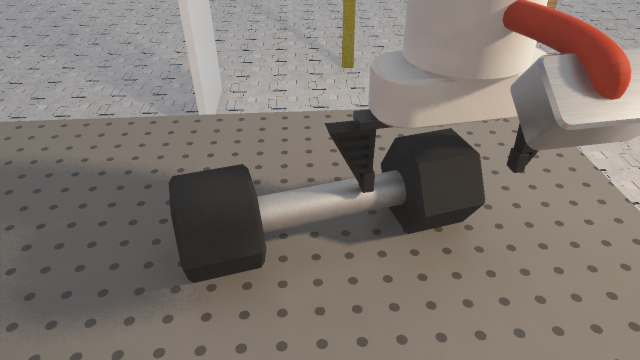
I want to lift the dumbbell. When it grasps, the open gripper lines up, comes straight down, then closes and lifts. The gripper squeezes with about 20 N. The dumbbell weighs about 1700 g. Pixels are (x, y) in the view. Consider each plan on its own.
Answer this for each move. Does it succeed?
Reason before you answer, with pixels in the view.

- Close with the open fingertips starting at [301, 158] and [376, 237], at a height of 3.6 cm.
Way in: clear.
The fingers overlap it by 0.6 cm from their tips.
They meet a corner or a slope.
That's too steep for friction to hold.
Answer: No

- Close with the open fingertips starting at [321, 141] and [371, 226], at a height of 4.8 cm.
Way in: clear.
Between the pads: nothing. They close 0.6 cm short of it.
Answer: No
